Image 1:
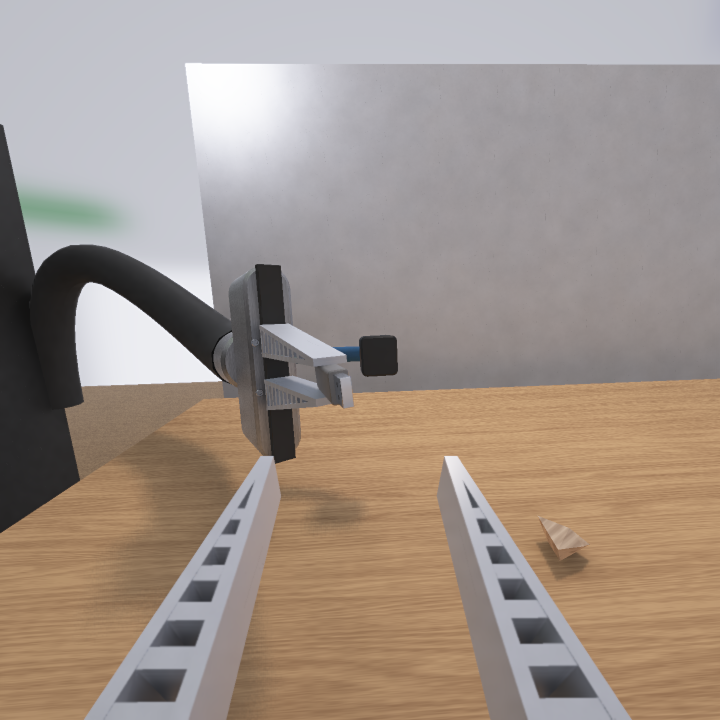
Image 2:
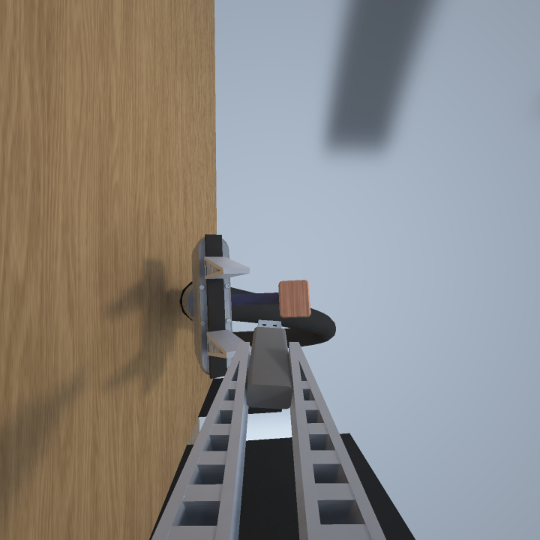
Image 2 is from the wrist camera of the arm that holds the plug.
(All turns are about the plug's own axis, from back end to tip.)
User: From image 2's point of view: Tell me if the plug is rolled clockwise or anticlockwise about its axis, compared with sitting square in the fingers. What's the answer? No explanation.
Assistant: Clockwise
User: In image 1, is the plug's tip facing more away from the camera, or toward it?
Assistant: Toward
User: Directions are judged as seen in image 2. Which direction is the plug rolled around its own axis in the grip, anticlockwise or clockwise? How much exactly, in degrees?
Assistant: Clockwise, 4°
